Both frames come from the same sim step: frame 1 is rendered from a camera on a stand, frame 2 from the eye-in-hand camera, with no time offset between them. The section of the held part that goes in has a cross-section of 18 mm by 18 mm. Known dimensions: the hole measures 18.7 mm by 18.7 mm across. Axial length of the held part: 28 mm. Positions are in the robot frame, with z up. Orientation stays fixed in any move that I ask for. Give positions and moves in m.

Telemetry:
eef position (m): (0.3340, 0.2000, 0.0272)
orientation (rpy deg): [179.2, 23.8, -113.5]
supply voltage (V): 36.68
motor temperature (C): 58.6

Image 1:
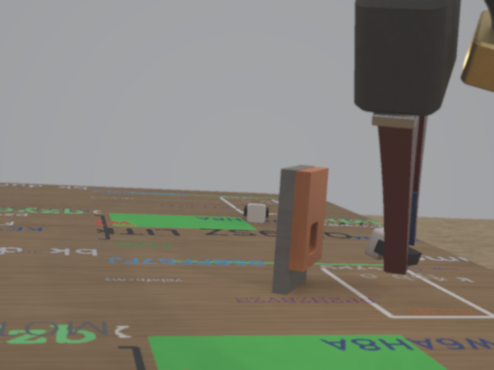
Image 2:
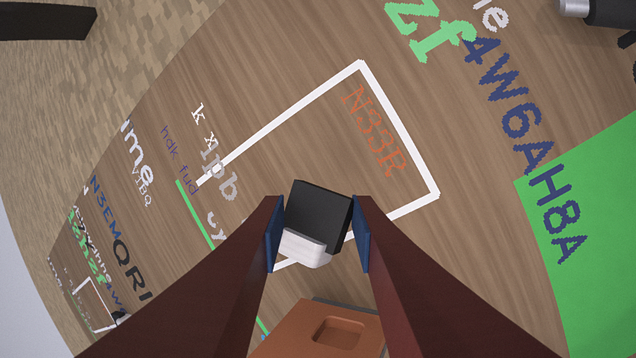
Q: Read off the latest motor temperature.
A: 58.6 C
